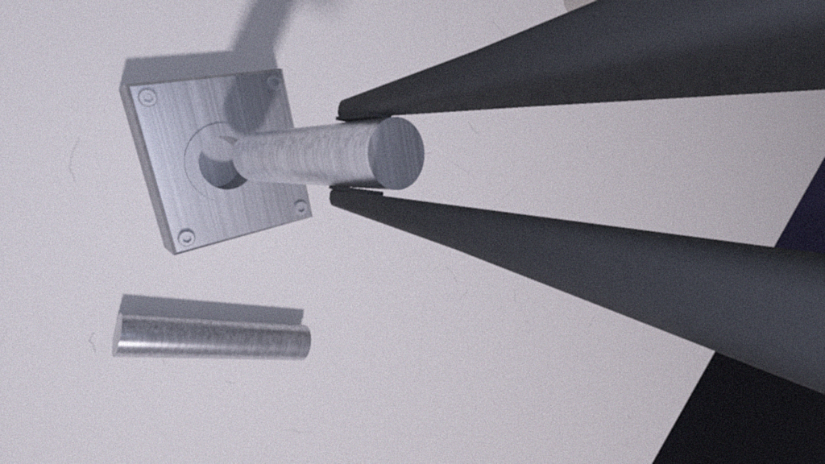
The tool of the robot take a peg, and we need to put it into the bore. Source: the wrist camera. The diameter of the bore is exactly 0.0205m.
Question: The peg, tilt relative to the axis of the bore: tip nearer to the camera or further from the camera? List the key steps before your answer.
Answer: If it were straight, the peg would be seen about 18° from end-on
It's seen about 23° from end-on
Its tail end leans 23 - 18 = 5° further from the camera, so its tip points nearer to the camera
Answer: nearer

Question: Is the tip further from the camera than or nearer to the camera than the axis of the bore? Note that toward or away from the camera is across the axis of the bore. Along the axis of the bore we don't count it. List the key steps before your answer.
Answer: Tip at x=256, y=157, bore at x=226, y=163
Gap along the axis ≈ 27.7 mm
Pushed straight in, it lands at x=232, y=156
Its miss has a component of 5.6 px further from the camera
Scale that way ≈ 2.65 px/mm
Offset = 5.6 / 2.65 = 2.1 mm
Answer: further

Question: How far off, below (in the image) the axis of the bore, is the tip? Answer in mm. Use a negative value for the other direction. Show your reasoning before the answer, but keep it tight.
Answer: Tip at x=256, y=157, bore at x=226, y=163
Gap along the axis ≈ 27.7 mm
Pushed straight in, it lands at x=232, y=156
Its miss has a component of 7.0 px toward the top of the picture
Scale that way ≈ 2.61 px/mm
Offset = 7.0 / 2.61 = 2.7 mm
Answer: -2.7
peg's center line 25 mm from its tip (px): x=290, y=156
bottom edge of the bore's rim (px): x=226, y=189
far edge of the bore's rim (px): x=253, y=164
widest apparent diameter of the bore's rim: 55 px
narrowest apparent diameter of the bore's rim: 53 px
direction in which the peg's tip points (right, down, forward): [-0.65, -0.10, 0.75]
